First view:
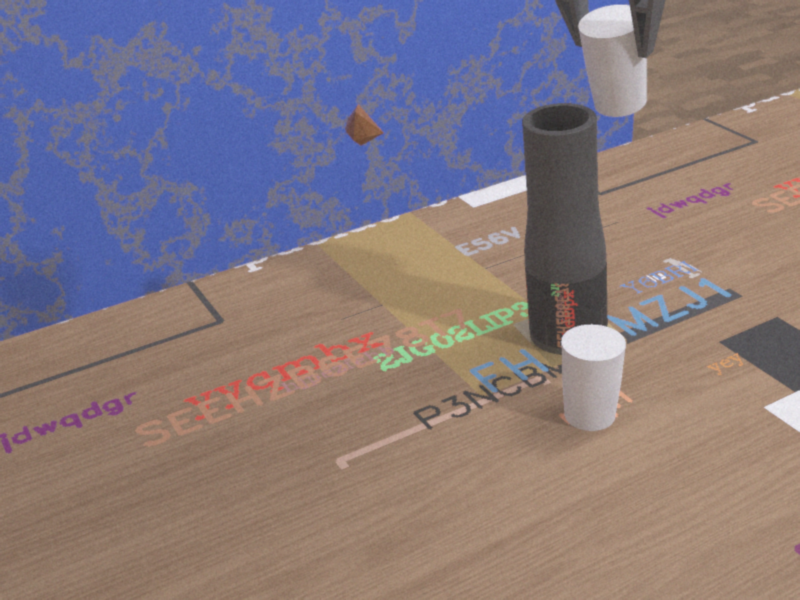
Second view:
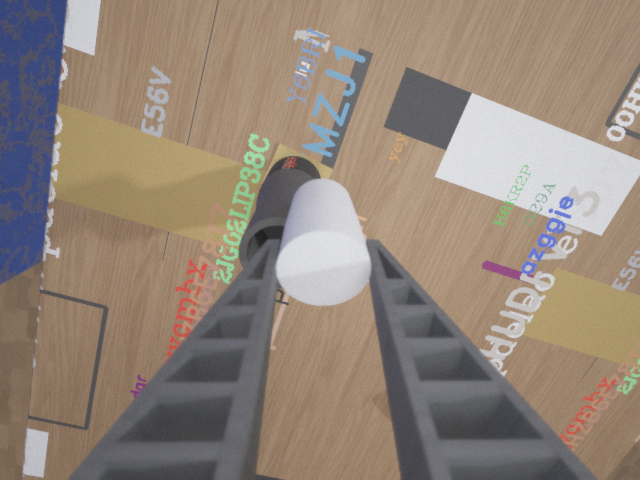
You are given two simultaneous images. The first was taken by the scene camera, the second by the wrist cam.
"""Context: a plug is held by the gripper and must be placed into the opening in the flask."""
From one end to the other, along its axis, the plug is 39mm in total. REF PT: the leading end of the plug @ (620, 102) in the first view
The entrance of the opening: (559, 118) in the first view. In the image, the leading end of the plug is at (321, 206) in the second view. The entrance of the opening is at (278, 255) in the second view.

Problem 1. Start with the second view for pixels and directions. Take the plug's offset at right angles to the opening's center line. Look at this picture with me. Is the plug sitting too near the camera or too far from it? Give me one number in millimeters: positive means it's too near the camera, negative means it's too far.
+23.2 mm
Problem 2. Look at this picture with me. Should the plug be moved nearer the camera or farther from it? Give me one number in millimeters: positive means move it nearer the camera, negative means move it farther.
-23.2 mm
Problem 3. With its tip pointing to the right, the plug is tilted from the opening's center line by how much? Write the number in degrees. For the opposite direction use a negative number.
-1
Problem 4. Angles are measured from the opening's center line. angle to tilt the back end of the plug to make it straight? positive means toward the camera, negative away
+10°
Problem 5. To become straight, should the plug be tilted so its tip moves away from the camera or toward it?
It should be tilted so its tip moves away from the camera.
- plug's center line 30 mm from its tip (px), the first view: (613, 40)
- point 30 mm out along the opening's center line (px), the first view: (556, 51)
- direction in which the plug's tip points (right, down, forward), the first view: [0.23, 0.73, 0.64]
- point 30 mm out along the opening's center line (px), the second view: (269, 295)
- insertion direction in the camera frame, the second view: [-0.01, -0.40, 0.92]
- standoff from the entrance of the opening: 2.0 mm
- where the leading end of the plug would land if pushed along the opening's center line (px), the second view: (321, 204)
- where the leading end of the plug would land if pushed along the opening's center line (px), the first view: (620, 106)
